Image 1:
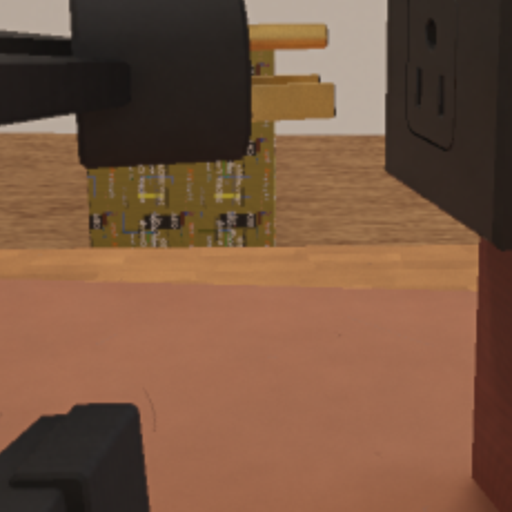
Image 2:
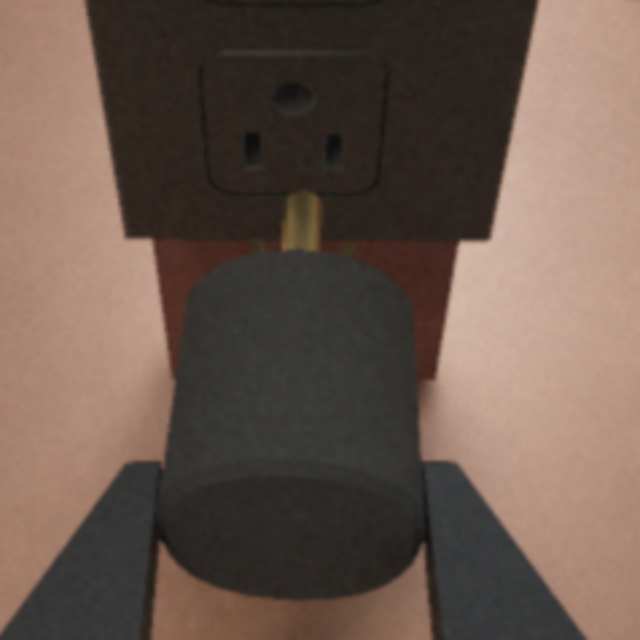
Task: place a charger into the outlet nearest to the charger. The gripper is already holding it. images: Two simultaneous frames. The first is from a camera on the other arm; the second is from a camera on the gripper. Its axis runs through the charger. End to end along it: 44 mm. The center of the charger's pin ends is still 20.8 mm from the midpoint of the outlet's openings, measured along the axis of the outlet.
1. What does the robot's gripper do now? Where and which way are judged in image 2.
Shift the charger 1 mm left. Then guide it straight in.
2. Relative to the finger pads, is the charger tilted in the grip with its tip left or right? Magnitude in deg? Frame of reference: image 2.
2° right
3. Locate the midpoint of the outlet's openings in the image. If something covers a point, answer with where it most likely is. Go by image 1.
(430, 65)
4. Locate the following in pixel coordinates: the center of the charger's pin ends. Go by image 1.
(326, 67)
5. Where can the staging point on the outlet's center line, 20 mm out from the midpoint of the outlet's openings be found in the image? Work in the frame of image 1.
(329, 67)
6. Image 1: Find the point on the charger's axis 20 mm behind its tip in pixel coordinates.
(216, 71)
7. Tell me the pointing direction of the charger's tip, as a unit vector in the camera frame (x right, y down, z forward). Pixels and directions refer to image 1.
[0.94, -0.06, 0.34]
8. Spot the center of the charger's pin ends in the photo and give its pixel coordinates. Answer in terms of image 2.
(303, 229)
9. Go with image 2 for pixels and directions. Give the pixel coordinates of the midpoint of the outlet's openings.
(293, 128)
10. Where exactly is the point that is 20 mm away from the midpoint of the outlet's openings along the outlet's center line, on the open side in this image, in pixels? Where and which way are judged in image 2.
(292, 225)
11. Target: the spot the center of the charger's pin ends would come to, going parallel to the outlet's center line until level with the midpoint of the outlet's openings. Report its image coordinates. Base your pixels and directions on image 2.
(302, 128)
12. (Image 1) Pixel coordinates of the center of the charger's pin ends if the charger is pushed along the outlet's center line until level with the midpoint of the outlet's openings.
(432, 66)
